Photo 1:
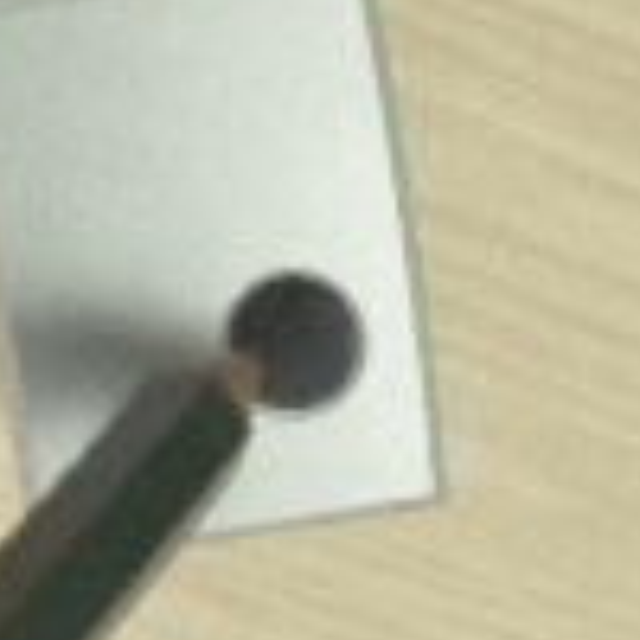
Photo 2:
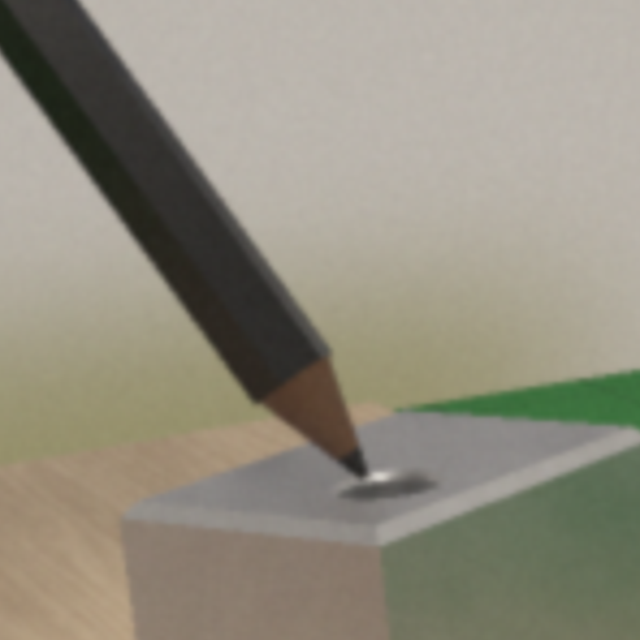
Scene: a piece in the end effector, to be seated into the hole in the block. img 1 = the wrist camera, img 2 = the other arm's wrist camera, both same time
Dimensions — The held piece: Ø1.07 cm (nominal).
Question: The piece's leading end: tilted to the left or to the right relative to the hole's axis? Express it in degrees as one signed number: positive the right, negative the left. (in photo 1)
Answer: 26
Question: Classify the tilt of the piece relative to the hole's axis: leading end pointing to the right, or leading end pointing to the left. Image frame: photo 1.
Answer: Right
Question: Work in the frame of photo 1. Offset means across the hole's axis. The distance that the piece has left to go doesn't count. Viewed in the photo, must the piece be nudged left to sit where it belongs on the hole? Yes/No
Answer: No
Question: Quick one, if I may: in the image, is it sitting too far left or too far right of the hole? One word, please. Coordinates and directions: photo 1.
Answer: left
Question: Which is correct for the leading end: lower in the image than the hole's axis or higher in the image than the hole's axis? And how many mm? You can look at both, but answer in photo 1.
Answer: 1 mm lower
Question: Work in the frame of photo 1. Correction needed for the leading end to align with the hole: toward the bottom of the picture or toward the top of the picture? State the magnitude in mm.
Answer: 1 mm up
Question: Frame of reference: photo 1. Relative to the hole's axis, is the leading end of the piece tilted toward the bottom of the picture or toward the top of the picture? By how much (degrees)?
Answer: 18° up
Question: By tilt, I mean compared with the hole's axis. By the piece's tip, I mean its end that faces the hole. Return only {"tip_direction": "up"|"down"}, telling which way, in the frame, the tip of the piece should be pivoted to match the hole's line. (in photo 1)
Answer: {"tip_direction": "down"}
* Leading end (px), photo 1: (255, 351)
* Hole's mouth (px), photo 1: (293, 346)
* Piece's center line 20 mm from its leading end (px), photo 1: (159, 468)
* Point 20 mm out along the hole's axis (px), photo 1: (330, 409)
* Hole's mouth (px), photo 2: (387, 484)
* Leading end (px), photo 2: (365, 478)
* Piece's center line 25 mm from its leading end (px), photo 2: (230, 291)
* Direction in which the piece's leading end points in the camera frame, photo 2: [0.58, 0.81, 0.07]
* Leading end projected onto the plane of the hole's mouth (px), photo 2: (366, 481)
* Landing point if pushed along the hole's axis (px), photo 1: (254, 349)
